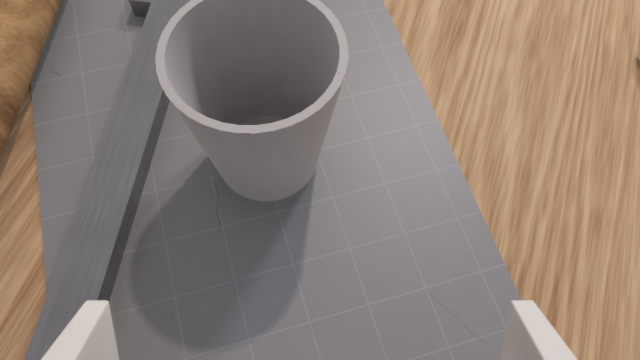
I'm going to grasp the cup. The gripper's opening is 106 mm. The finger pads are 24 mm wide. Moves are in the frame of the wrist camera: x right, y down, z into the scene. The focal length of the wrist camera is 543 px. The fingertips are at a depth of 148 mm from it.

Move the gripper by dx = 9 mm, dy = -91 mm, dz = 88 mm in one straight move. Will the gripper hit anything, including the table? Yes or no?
Yes
